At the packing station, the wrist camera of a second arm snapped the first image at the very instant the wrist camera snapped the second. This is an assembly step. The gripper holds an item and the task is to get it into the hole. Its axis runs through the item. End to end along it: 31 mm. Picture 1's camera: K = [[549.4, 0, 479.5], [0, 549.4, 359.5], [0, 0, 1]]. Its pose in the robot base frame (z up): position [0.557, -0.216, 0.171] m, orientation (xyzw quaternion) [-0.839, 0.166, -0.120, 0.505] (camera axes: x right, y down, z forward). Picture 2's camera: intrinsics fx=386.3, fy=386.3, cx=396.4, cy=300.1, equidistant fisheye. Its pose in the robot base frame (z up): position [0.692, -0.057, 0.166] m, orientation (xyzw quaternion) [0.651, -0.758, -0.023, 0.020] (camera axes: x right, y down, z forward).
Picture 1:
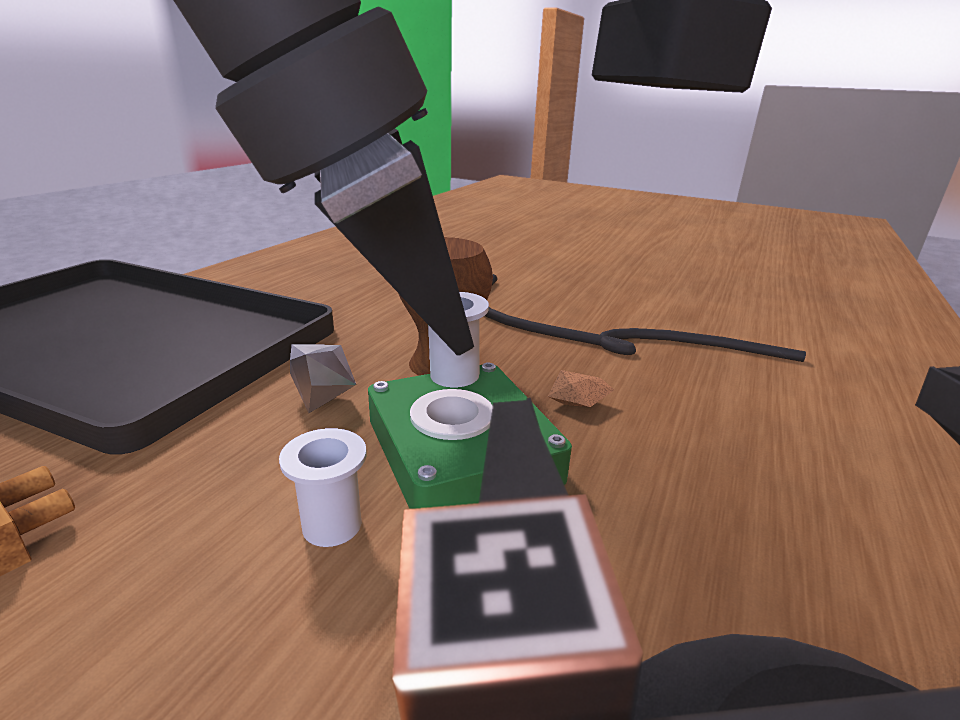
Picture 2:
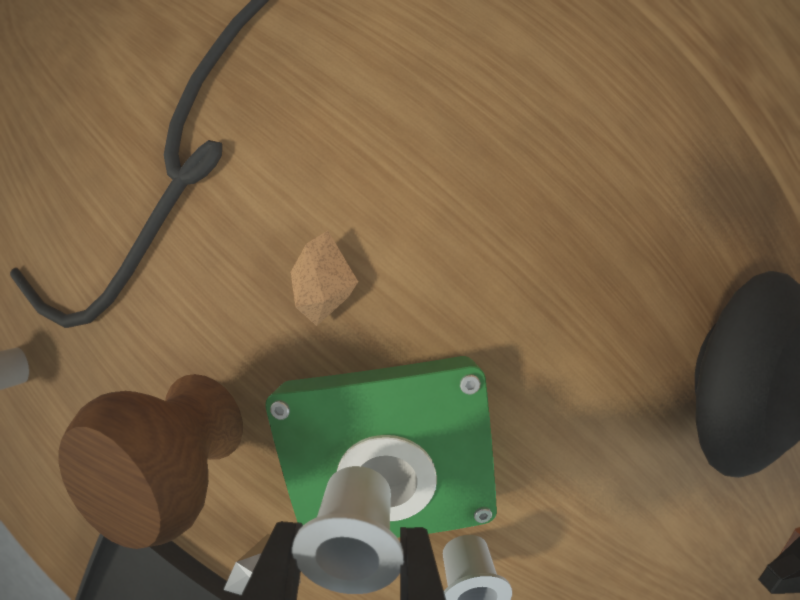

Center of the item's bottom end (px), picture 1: (454, 374)
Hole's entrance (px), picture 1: (452, 410)
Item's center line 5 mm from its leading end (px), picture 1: (454, 364)
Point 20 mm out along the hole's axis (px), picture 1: (453, 365)
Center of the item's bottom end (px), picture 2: (358, 492)
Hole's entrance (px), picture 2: (386, 482)
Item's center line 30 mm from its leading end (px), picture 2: (347, 557)
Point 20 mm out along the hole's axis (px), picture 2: (384, 516)
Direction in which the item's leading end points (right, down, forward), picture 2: [0.00, -0.09, 1.00]
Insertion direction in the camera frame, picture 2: [0.00, -0.06, 1.00]
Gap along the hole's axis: 11.3 mm
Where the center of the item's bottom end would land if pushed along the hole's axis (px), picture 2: (361, 475)
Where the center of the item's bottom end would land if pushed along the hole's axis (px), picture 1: (454, 398)
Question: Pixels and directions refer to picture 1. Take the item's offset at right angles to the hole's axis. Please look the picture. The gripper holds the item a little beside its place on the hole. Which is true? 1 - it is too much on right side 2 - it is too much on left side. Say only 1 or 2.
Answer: 1
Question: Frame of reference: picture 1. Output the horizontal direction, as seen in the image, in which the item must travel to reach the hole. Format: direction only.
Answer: left
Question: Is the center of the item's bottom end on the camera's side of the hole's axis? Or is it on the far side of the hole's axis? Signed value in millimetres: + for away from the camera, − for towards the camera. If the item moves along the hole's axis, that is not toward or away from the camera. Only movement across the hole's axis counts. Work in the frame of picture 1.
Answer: 8.5
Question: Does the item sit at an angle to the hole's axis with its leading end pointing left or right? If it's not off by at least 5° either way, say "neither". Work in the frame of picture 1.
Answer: neither
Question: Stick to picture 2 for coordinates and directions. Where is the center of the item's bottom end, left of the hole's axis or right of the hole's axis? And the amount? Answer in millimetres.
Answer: Left, 8.4 mm
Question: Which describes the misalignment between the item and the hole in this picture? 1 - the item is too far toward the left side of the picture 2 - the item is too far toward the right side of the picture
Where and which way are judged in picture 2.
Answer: 1
